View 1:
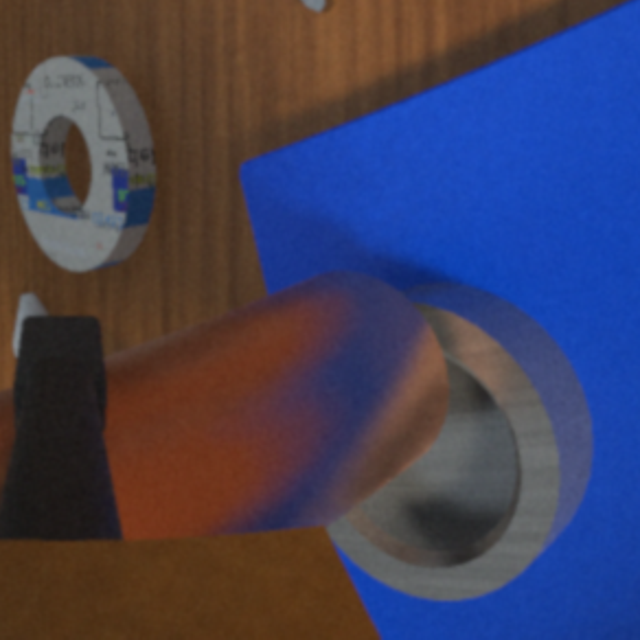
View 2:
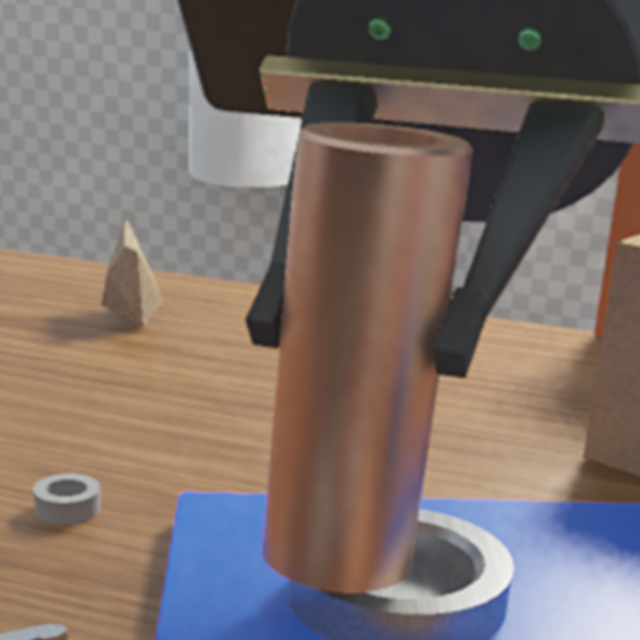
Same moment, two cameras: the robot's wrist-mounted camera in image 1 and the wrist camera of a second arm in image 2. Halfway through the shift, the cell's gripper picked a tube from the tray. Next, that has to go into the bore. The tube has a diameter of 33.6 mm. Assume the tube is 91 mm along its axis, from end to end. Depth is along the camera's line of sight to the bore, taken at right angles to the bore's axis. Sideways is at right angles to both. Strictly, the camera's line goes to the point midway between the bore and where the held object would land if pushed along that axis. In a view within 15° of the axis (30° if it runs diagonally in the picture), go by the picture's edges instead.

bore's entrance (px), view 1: [410, 458]
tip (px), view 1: [354, 375]
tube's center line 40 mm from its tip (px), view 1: [155, 479]
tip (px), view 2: [336, 556]
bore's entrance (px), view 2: [400, 556]
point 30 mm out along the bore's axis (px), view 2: [411, 435]
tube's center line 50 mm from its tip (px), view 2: [361, 340]
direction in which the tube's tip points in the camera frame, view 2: [-0.09, 0.90, 0.43]
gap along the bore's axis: 2.5 mm
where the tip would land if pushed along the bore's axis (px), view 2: [336, 566]
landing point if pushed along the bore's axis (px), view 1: [364, 370]
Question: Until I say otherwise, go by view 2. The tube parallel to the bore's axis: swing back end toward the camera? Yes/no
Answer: yes
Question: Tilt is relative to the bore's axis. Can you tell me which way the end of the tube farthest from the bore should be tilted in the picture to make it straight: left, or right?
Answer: Left
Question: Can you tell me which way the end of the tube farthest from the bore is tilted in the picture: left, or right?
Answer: Right
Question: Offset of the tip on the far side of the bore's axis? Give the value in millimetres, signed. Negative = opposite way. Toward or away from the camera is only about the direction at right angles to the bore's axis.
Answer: -7.1
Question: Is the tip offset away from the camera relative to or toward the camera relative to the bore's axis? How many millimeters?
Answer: toward, 7.1 mm
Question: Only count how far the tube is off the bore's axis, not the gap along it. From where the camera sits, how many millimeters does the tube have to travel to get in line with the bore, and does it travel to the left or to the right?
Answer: 14.4 mm, to the right
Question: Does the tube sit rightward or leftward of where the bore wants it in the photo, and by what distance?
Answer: Leftward, 14.4 mm
